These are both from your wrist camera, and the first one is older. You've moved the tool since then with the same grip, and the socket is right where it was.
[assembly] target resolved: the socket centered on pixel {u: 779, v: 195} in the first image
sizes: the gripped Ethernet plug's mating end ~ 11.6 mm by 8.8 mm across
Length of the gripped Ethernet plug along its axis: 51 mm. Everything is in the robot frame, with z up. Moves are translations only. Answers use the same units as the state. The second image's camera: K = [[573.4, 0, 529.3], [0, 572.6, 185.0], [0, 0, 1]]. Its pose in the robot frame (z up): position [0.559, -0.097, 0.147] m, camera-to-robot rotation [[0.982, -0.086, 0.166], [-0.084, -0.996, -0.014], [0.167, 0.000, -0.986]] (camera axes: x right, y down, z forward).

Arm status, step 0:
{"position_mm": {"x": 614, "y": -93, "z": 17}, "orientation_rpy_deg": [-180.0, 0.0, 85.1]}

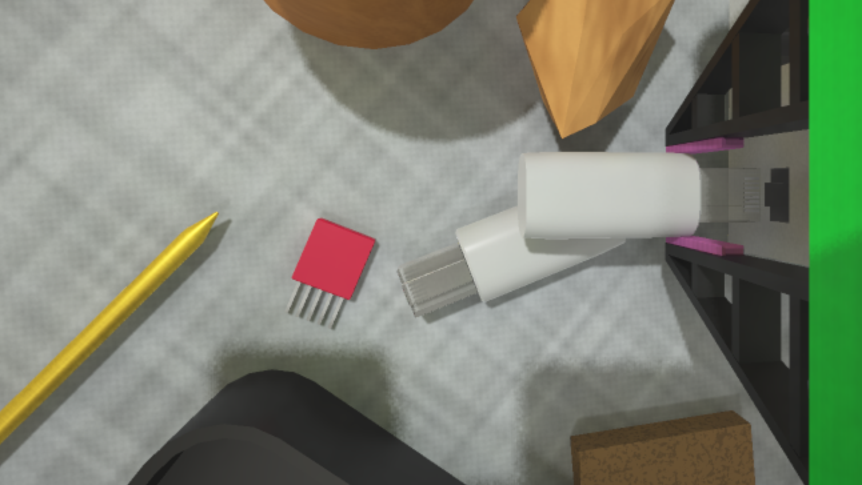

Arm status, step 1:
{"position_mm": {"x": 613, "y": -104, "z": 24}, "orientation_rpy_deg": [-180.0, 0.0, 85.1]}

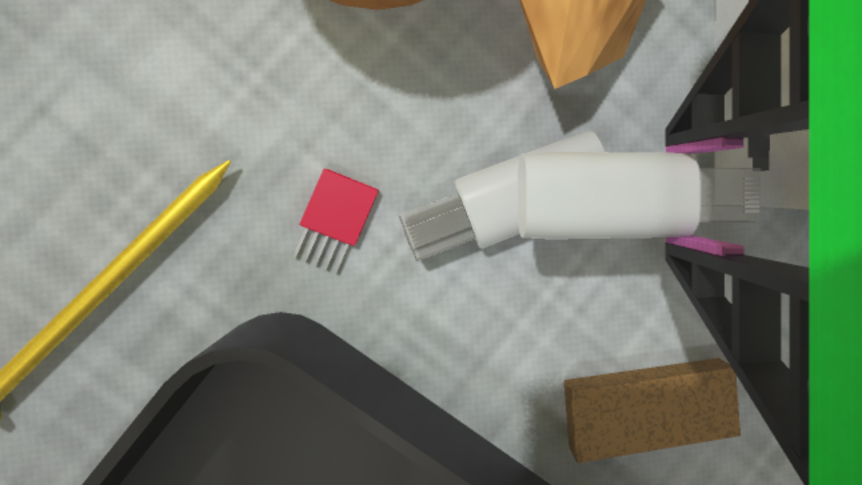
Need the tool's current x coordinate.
613 mm
